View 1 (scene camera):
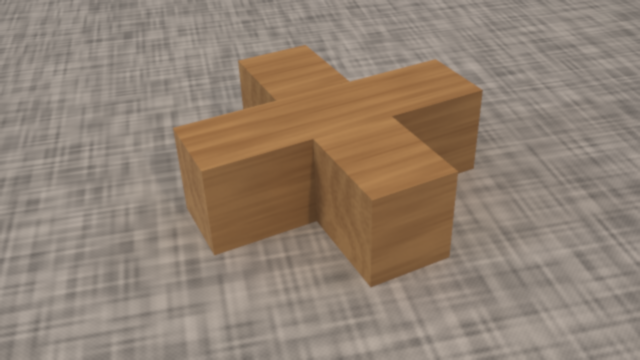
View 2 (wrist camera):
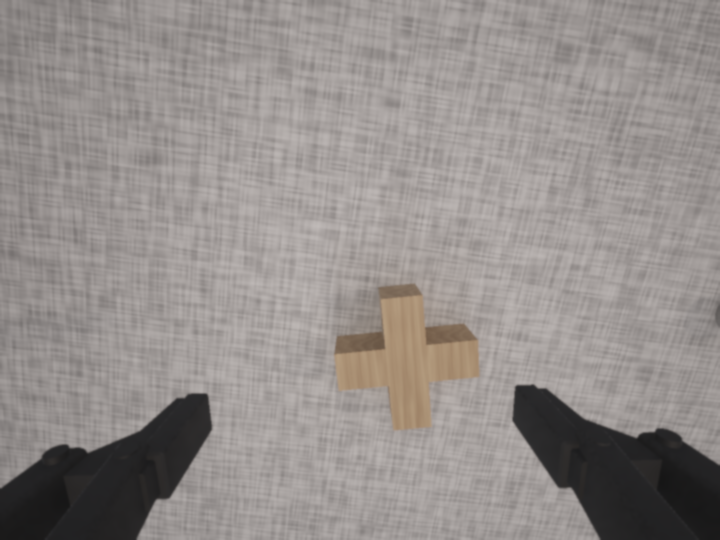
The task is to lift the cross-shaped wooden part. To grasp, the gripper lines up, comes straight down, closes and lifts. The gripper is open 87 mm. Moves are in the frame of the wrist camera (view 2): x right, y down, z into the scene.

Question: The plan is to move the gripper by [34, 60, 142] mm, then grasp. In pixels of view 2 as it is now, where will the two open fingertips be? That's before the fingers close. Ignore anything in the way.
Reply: [346, 414] and [471, 410]

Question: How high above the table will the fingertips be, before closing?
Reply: 35 mm

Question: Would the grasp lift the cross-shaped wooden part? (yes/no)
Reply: no
